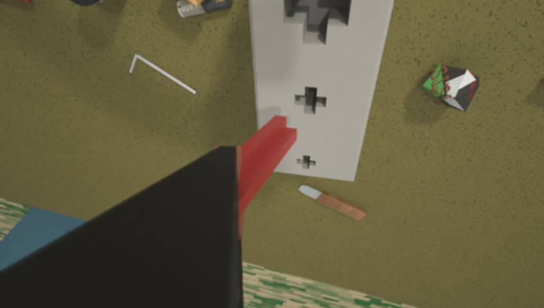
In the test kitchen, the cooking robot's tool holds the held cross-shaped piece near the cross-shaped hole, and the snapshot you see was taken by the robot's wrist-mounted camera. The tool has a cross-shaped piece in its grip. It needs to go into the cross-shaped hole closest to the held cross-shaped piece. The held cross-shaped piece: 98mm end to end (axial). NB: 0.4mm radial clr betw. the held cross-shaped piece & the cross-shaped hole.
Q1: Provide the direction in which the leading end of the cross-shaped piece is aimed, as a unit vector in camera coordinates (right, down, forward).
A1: [0.35, -0.42, 0.84]
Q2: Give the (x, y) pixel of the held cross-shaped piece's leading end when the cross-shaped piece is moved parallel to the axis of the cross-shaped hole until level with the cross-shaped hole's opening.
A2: (289, 100)
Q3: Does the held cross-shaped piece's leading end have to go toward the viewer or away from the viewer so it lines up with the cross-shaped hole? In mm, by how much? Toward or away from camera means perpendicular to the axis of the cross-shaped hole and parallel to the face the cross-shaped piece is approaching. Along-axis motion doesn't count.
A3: 2 mm toward
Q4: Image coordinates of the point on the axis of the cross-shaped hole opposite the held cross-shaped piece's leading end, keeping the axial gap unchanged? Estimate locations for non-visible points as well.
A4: (304, 132)
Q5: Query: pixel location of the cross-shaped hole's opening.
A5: (310, 101)
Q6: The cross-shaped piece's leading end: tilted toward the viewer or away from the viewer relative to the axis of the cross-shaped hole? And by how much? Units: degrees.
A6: 14 degrees away
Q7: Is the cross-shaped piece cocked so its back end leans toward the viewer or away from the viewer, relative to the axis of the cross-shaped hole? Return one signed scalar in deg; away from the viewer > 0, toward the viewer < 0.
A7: -14
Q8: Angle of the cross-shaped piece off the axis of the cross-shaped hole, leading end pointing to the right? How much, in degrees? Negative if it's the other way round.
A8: 12
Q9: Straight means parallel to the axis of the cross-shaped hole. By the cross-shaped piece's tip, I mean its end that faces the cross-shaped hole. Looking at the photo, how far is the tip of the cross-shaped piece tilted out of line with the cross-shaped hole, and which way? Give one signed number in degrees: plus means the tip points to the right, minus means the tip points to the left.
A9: 12°
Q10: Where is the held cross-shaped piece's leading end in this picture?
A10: (281, 131)
